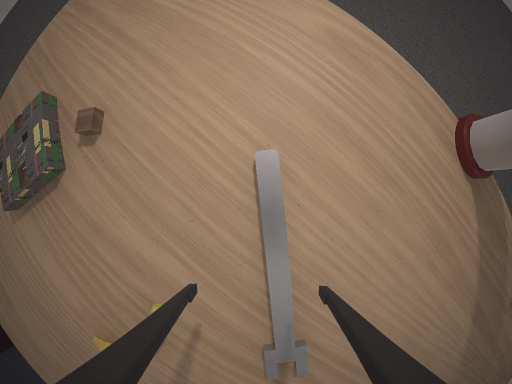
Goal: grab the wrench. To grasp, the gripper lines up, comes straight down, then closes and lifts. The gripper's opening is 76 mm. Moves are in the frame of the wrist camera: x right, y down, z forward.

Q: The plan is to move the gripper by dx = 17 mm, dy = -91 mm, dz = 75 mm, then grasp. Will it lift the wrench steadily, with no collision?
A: No.
